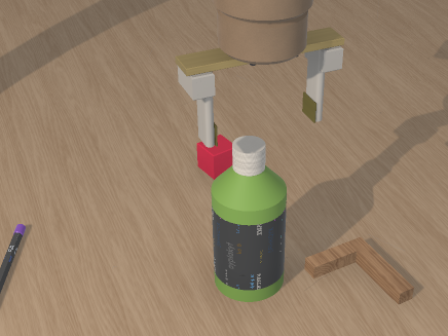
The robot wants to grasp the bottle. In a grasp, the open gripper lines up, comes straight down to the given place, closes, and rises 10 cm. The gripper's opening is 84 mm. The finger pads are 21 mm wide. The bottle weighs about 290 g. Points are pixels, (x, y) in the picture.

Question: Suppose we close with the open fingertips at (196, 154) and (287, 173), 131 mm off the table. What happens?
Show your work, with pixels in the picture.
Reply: Way in: clear.
The fingers overlap it by 21 mm from their tips.
Width at the pads: 28 mm
Once gripped, the pads press on it head-on.
Weight: about 290 g
Center of mass: (249, 227), 0 mm horizontally from the middle of where it's gripped
The pads can hold that.
Answer: It's held firmly, and lifts cleanly.
